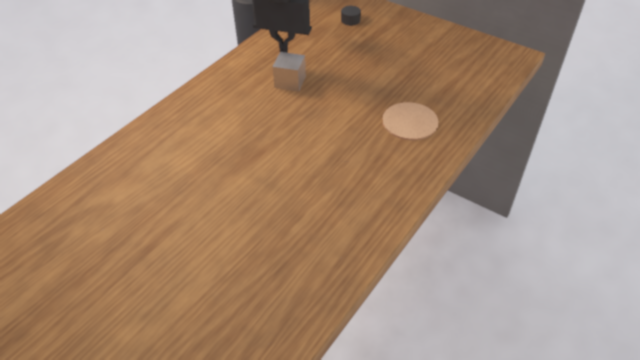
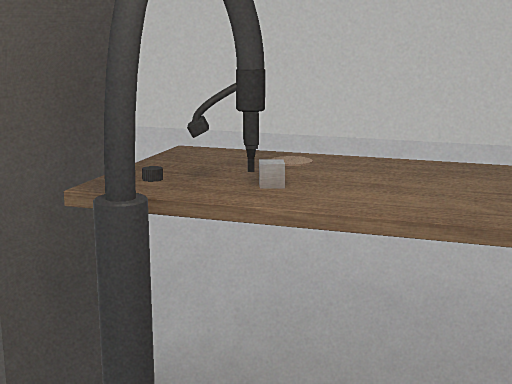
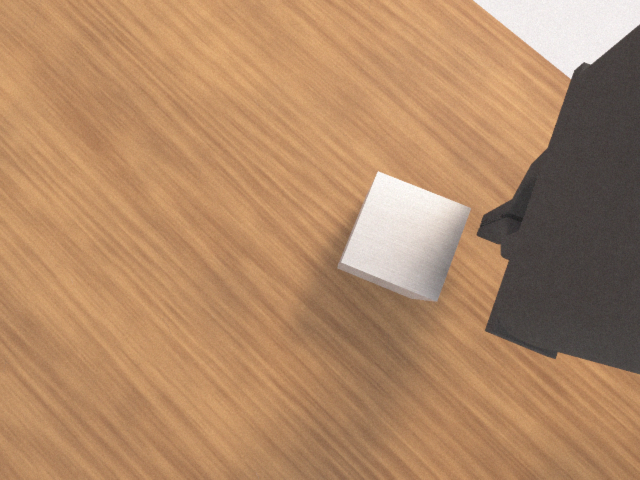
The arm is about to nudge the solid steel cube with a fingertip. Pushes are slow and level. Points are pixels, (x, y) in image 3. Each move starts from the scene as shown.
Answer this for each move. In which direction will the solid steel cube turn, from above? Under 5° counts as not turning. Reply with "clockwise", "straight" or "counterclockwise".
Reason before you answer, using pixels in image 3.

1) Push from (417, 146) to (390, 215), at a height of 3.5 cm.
Center of mass: (396, 241)
Looking along the push, its line passes 0.9 cm right of the center of mass.
Pushing on the right turns it counterclockwise.
Answer: counterclockwise

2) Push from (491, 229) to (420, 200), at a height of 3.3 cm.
Center of mass: (396, 241)
Looking along the push, its line passes 2.2 cm right of the center of mass.
Pushing on the right turns it counterclockwise.
Answer: counterclockwise
